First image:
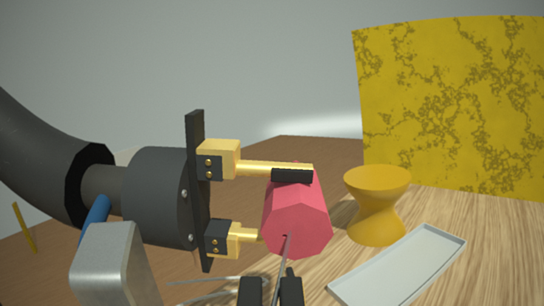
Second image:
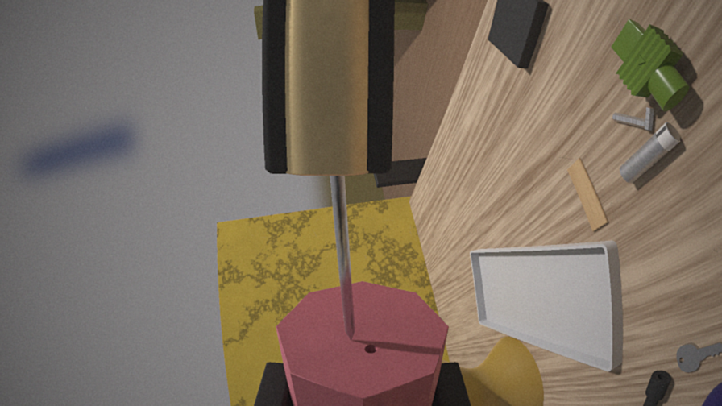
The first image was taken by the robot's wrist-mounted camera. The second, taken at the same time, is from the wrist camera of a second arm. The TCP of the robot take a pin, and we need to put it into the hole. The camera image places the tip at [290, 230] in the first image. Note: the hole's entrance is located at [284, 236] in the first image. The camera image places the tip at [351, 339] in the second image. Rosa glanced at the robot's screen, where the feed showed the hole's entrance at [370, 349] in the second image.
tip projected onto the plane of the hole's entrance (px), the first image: [290, 230]
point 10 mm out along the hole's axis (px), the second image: [371, 316]
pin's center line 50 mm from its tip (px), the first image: [276, 295]
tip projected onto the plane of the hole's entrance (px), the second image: [351, 340]
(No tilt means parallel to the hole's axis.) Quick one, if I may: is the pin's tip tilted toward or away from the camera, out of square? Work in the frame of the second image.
Away
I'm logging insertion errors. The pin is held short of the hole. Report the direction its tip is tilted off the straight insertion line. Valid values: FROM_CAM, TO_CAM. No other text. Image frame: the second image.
FROM_CAM
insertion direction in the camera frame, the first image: [0.04, -0.35, 0.94]
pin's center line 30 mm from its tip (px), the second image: [341, 234]
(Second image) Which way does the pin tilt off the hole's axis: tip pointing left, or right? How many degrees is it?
right, 2°
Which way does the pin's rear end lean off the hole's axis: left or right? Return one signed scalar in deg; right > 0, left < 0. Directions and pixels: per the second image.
-2
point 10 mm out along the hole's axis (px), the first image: [284, 247]
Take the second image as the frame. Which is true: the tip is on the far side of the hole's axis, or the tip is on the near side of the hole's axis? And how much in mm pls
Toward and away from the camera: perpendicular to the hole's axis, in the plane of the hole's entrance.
far side, 3.1 mm
